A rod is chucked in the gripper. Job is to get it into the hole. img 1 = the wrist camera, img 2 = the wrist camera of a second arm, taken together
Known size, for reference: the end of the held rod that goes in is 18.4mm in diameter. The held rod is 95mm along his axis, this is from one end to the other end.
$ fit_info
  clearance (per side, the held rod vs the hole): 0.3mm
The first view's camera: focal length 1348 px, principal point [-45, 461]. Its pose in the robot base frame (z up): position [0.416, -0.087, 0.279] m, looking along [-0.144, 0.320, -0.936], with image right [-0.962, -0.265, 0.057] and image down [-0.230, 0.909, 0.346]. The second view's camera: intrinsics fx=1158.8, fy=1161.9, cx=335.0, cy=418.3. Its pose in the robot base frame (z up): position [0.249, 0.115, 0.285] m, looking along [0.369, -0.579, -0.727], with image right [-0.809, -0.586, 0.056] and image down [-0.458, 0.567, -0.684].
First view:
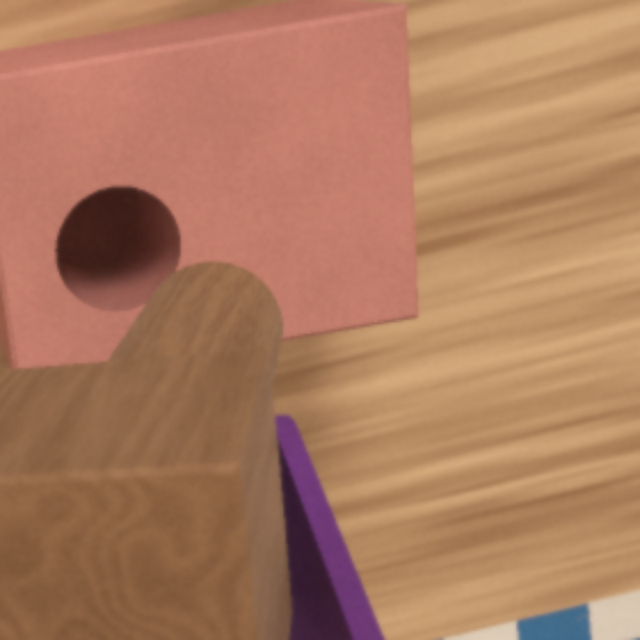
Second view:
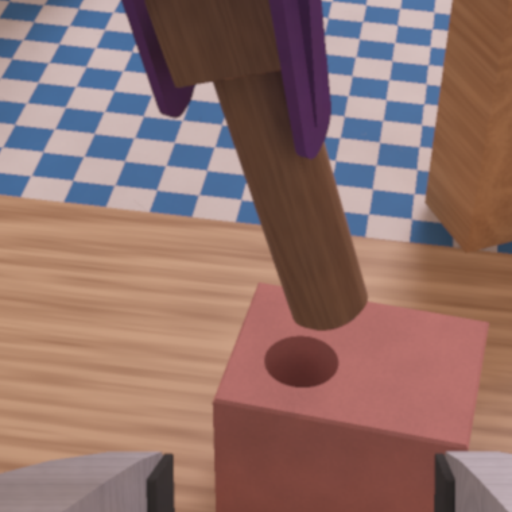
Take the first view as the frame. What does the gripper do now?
Tilt the rod's rear end 19° right, pivoting on its tip. Shift the rod 8.9 mm left and 5.6 mm up in the image. Then push it straight in.
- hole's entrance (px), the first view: [118, 249]
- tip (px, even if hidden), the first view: [213, 326]
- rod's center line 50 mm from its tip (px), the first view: [163, 441]
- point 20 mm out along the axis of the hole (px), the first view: [143, 279]
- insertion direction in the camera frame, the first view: [-0.06, -0.35, 0.94]
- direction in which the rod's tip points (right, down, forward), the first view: [0.27, -0.32, 0.91]
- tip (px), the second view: [331, 312]
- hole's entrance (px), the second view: [301, 361]
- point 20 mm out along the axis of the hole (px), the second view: [304, 301]
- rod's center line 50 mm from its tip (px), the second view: [270, 116]
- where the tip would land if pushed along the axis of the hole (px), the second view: [326, 385]
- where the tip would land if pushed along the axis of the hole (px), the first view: [175, 285]
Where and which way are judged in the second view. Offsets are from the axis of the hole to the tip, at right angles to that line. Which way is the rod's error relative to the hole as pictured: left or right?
Right
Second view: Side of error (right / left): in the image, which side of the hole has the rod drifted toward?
Right
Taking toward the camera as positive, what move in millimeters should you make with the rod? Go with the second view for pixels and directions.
-8.2 mm
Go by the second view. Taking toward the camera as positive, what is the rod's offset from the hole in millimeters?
8.2 mm
